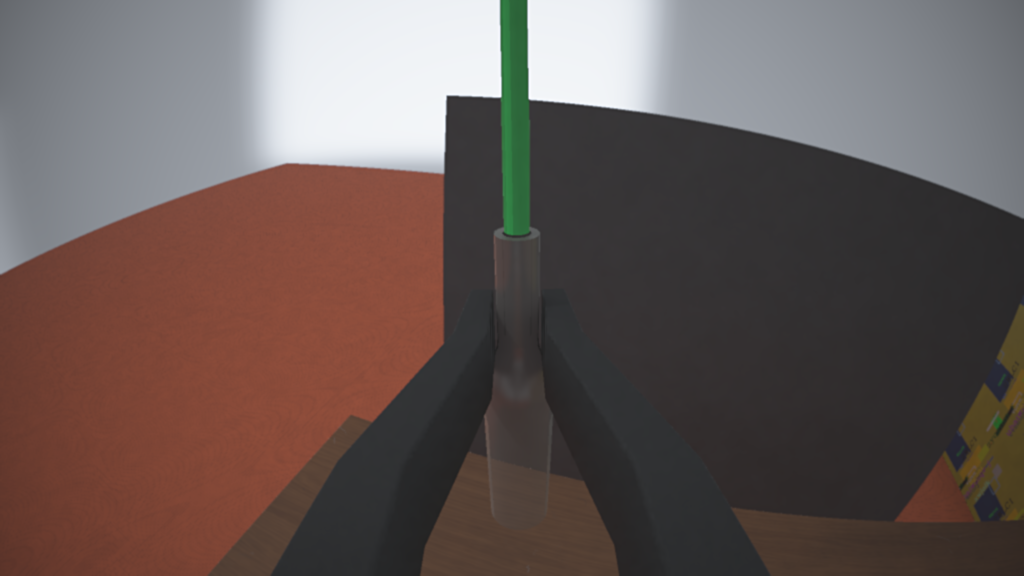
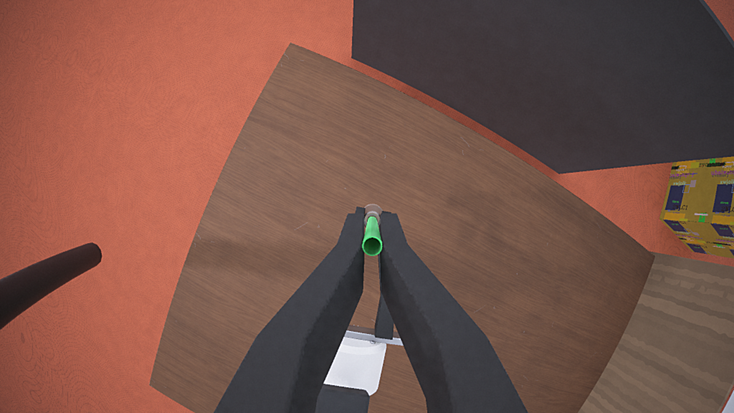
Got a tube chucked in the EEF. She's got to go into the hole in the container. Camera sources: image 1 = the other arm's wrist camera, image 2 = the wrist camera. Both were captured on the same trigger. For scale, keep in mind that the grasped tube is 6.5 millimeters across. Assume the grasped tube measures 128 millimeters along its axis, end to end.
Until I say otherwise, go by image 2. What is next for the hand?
It's lined up and straight, so push it straight in.
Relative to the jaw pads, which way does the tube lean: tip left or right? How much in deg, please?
0.0°
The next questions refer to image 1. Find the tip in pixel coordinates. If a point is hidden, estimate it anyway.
x=516, y=230
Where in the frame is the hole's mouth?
x=516, y=233
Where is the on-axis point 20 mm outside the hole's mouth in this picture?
x=515, y=155
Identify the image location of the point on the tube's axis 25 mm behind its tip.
x=515, y=132
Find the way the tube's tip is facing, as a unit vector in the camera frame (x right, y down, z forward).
[0.02, 0.90, 0.44]
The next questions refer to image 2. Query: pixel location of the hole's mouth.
x=372, y=220
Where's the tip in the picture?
x=372, y=220
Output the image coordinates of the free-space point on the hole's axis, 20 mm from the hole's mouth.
x=372, y=222
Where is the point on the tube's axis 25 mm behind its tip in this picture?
x=372, y=223
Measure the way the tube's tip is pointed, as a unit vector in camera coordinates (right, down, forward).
[0.02, -0.03, 1.00]
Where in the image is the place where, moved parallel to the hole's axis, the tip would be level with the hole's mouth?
x=372, y=220
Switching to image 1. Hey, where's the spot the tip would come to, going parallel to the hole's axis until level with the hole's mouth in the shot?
x=516, y=233
